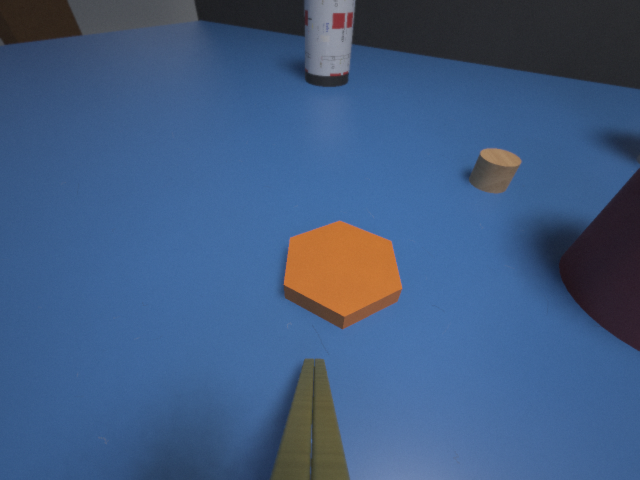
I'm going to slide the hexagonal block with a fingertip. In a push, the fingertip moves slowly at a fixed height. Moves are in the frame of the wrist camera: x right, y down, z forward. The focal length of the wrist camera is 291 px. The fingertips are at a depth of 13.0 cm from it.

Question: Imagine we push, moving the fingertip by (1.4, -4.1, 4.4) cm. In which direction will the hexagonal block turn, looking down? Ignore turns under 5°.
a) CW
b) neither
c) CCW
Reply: b
